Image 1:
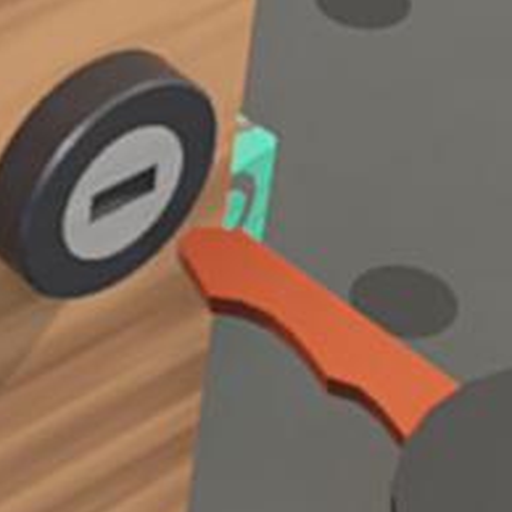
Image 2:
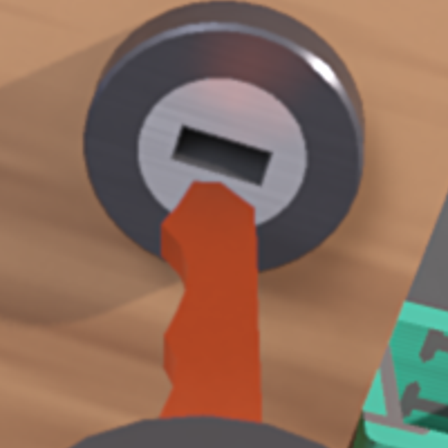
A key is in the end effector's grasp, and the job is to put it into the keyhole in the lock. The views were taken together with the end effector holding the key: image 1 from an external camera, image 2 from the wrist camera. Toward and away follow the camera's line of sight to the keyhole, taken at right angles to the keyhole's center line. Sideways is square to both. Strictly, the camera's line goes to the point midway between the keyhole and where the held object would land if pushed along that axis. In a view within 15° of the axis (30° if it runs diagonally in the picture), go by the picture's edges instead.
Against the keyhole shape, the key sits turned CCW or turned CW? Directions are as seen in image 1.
CCW
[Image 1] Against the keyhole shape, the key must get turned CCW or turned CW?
CW
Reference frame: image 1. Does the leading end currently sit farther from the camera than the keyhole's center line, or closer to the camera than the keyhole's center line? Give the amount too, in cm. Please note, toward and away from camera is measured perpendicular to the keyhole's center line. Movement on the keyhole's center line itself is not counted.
0.10 cm closer
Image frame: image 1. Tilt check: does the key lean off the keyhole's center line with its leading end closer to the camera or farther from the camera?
Closer
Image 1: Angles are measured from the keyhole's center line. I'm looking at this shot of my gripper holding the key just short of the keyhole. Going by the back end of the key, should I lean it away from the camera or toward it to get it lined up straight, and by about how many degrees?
Toward the camera, 7.7°
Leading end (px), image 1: (185, 243)
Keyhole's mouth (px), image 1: (123, 193)
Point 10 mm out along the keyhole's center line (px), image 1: (206, 259)
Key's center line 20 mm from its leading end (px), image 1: (380, 386)
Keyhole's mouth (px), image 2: (221, 155)
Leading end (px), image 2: (206, 196)
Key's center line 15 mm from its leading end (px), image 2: (205, 332)
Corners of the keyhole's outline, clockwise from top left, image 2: (181, 123), (273, 151), (261, 187), (170, 159)
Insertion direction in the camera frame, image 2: [0.12, -0.36, 0.93]
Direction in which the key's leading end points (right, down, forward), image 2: [0.03, -0.46, 0.89]
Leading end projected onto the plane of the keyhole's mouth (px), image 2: (216, 144)
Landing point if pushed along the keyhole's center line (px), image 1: (118, 189)
